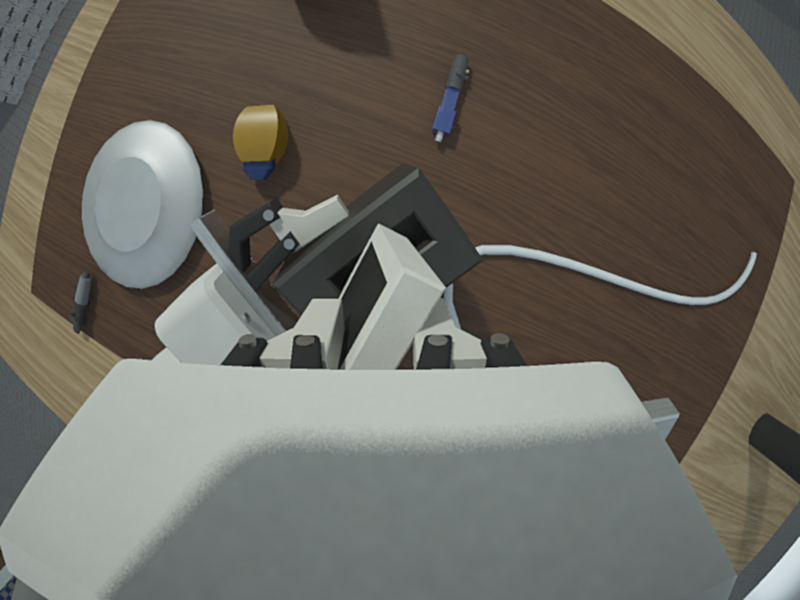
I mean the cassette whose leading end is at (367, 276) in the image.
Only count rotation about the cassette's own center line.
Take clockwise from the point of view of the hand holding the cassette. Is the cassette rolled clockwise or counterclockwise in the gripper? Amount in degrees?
clockwise, 30°

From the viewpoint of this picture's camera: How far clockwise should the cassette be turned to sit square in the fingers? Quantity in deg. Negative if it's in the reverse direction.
-30

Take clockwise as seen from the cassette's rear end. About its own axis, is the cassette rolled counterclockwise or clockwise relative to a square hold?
clockwise
